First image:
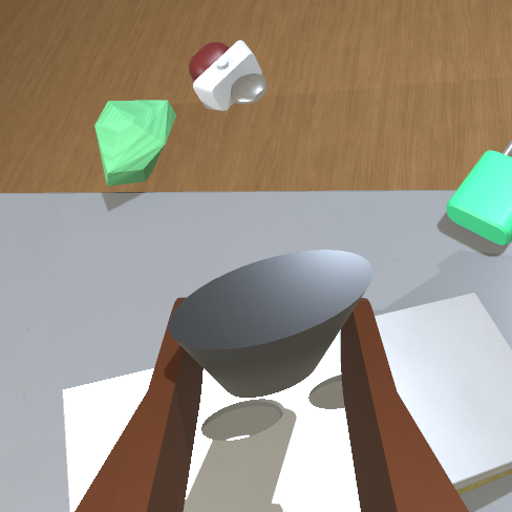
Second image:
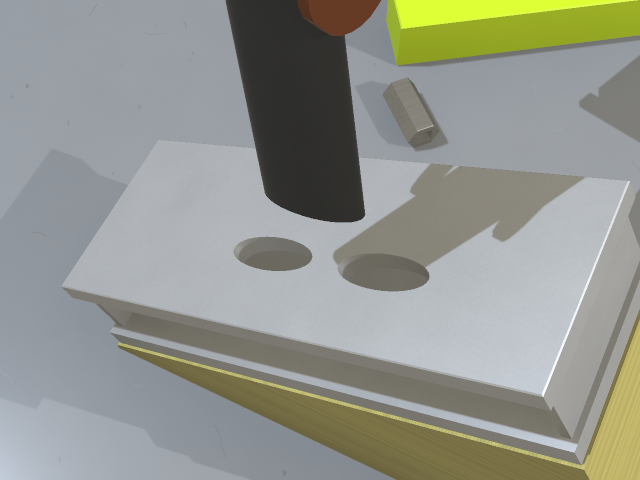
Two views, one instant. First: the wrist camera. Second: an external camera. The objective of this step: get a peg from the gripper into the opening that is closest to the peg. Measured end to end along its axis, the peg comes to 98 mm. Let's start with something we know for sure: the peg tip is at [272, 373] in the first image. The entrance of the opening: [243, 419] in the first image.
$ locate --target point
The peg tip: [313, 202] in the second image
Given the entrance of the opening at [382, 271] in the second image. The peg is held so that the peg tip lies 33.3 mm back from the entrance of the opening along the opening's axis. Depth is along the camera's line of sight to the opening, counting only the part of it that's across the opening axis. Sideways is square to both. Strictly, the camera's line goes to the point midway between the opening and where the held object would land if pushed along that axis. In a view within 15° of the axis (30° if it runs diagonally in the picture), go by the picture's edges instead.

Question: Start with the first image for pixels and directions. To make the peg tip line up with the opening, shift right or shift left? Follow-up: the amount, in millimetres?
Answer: Left, 3.6 mm

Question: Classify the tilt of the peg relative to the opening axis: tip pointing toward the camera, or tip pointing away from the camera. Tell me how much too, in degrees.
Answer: Away, 19°

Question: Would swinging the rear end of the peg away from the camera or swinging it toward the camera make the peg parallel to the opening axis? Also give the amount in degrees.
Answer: Away, 19°

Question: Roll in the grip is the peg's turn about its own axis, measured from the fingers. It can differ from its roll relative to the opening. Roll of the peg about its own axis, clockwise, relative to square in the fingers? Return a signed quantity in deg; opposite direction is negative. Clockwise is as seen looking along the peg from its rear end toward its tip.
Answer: -18

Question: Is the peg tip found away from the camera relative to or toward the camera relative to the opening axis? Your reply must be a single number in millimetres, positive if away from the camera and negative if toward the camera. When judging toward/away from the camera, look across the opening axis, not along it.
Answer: +4.8

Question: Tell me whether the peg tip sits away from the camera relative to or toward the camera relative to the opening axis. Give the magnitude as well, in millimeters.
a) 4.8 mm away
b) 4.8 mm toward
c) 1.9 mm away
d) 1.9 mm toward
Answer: a

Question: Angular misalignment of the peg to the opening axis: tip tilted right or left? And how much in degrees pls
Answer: Right, 3°

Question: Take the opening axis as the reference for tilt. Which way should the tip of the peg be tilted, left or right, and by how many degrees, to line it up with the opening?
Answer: Left, 3 degrees
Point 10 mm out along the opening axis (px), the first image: [247, 409]
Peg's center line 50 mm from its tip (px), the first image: [272, 349]
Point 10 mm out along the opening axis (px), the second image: [368, 251]
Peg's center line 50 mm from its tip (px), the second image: [288, 43]
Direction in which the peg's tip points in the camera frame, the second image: [0.11, 0.71, 0.70]
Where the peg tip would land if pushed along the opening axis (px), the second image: [363, 273]
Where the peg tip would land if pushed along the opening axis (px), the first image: [257, 410]

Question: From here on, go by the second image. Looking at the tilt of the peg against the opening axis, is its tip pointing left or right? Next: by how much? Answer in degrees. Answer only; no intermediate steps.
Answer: Left, 19°
